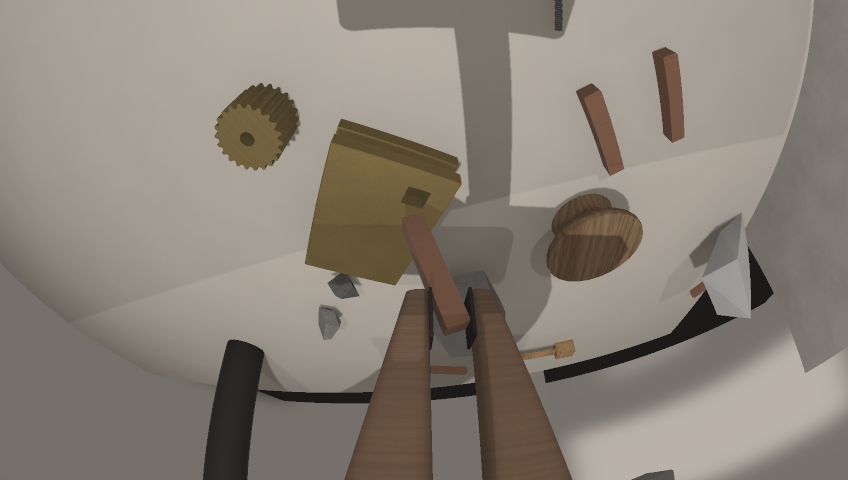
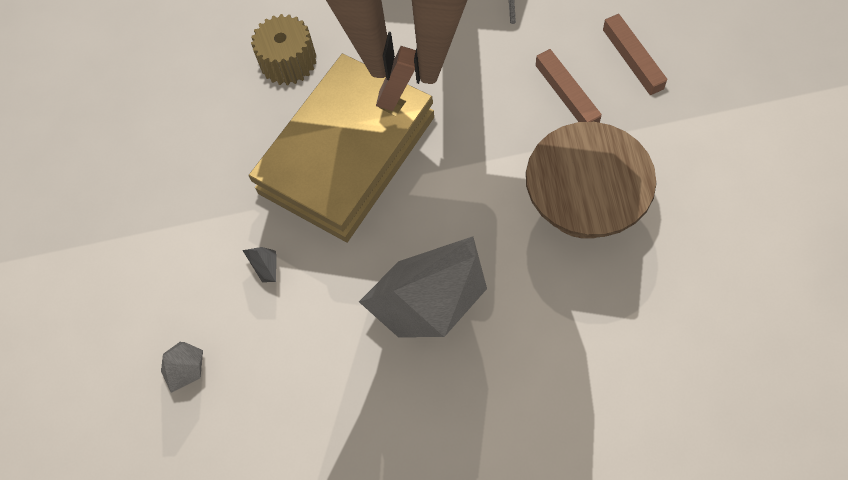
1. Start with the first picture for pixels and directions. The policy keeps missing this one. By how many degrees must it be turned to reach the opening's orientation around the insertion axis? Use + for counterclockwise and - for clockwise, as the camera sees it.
-21°
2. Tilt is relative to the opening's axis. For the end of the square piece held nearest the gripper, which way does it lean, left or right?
right
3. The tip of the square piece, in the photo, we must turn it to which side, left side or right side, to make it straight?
right
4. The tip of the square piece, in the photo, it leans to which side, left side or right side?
left
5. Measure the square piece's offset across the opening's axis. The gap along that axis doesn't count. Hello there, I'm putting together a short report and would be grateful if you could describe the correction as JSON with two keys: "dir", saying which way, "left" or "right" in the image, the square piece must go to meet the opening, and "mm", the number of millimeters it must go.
{"dir": "right", "mm": 1}
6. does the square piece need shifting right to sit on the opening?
yes
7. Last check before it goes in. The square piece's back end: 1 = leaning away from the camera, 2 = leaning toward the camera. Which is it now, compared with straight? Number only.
1
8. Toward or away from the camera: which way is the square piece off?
Away from the camera
